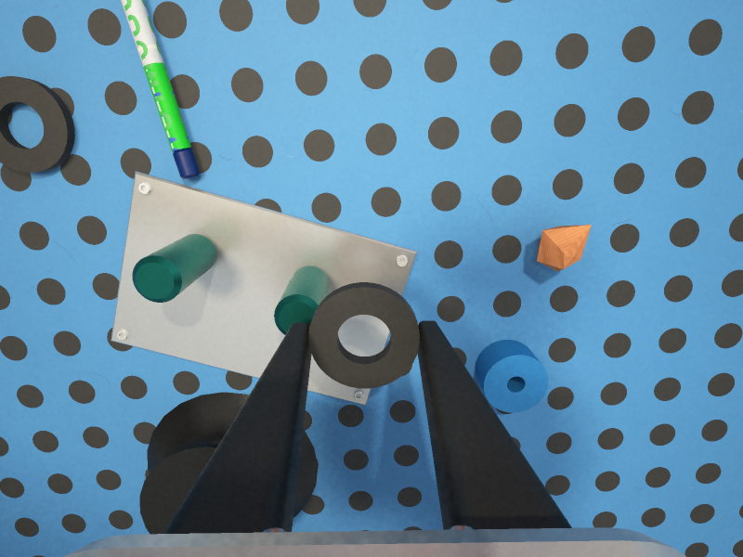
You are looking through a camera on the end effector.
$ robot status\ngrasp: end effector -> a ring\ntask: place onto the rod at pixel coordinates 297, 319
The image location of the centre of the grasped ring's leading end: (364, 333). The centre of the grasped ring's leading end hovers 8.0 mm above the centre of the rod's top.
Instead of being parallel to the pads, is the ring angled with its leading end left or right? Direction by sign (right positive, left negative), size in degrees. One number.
2
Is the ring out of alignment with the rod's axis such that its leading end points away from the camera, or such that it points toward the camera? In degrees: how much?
2° toward
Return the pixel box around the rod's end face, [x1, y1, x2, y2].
[278, 301, 315, 336]
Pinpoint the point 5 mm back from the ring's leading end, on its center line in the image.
(364, 339)
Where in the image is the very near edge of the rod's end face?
(299, 301)
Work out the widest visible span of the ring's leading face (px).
108
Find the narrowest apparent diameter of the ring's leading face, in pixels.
98
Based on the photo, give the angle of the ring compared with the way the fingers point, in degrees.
18
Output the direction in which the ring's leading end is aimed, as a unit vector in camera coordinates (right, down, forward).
[0.03, -0.31, 0.95]
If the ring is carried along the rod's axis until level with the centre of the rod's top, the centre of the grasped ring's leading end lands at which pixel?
(364, 324)
